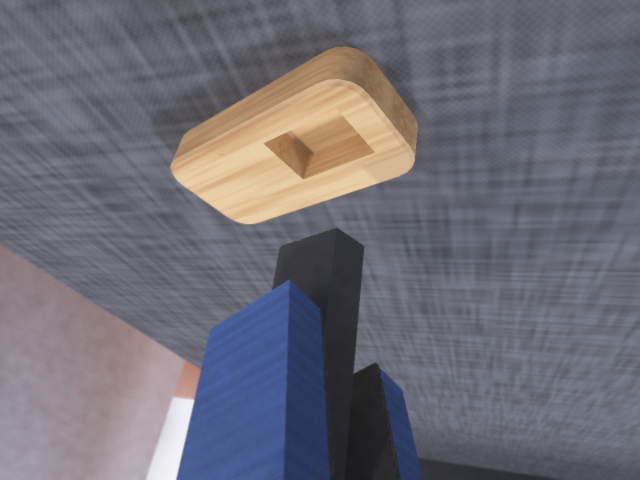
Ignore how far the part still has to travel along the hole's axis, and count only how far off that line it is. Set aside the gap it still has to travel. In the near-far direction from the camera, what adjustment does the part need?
Move it farther from the camera.
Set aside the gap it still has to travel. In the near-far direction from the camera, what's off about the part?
It's too near the camera.
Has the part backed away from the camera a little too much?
No
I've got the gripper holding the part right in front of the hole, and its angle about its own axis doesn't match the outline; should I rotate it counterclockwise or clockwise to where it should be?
Rotate it 3° clockwise.
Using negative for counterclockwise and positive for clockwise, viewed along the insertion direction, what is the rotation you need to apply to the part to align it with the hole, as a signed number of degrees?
+3°
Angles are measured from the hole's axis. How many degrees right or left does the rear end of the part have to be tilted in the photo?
3° left.
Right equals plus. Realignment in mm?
-6 mm
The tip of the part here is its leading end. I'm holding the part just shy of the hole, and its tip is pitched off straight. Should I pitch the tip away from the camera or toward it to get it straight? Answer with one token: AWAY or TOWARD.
AWAY
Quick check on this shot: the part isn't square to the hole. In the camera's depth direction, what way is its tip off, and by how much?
Toward the camera, 3°
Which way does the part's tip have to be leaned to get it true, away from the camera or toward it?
Away
